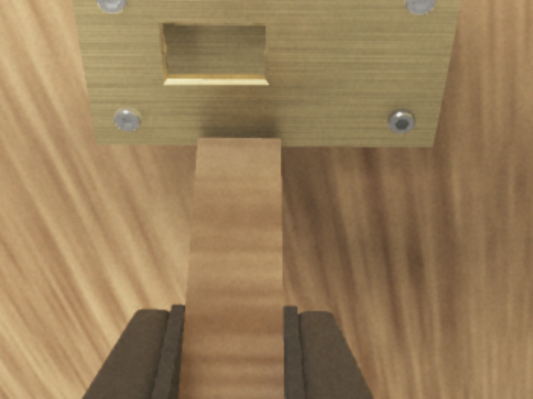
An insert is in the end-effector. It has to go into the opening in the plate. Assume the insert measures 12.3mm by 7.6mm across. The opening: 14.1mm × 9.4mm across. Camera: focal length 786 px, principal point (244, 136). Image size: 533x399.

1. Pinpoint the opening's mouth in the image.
(215, 54)
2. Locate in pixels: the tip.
(239, 150)
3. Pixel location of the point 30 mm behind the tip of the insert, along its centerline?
(234, 331)
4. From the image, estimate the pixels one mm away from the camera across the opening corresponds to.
5.9
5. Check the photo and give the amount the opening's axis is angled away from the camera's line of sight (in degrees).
34 degrees
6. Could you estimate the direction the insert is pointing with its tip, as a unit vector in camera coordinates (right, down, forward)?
[0.02, -0.76, 0.64]
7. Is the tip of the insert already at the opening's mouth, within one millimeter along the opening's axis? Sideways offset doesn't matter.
yes
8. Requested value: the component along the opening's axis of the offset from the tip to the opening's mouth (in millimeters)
1 mm
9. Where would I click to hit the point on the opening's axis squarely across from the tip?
(214, 57)
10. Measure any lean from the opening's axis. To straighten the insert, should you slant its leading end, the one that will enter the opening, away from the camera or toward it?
away
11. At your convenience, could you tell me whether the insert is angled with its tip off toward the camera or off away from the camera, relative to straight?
Toward
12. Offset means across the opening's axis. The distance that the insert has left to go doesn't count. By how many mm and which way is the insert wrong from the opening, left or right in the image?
4 mm right
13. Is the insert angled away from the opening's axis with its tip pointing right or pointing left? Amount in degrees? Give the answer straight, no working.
left, 1 degree
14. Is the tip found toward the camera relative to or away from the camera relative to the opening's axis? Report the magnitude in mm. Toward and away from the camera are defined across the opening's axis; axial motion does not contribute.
away, 17 mm
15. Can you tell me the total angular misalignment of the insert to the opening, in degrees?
10 degrees
